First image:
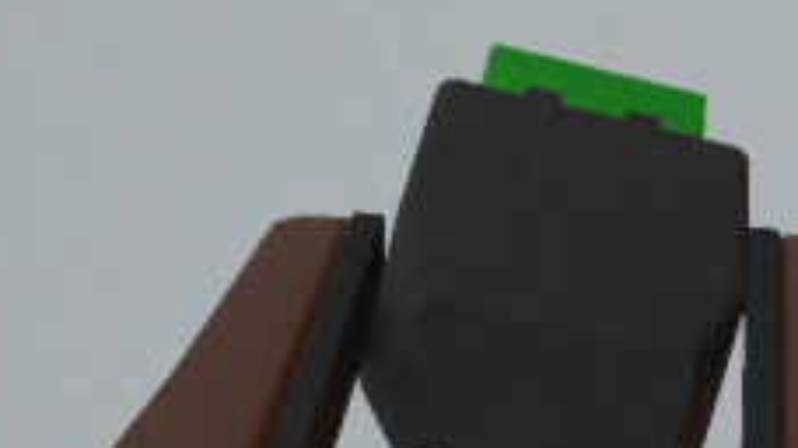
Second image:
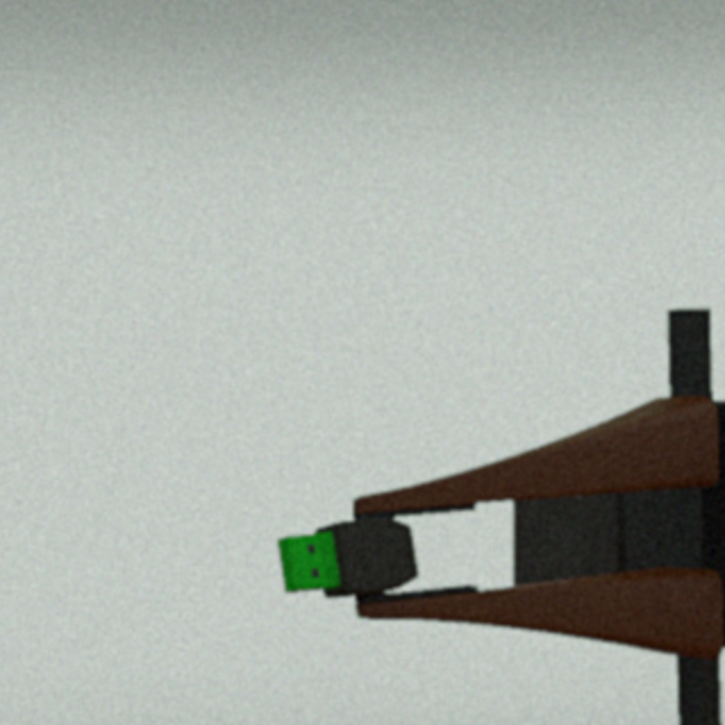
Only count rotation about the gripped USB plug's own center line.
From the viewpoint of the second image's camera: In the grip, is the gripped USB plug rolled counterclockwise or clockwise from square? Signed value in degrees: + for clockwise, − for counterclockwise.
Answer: -12.5
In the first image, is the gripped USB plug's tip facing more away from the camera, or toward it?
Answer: Away
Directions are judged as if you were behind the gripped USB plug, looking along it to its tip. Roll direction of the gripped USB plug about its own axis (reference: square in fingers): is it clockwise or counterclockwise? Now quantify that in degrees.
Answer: 12.5° clockwise
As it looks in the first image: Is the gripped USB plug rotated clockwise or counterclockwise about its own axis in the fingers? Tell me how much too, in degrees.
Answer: 12.5° clockwise
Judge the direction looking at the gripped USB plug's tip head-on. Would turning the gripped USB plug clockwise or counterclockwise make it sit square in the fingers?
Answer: Clockwise
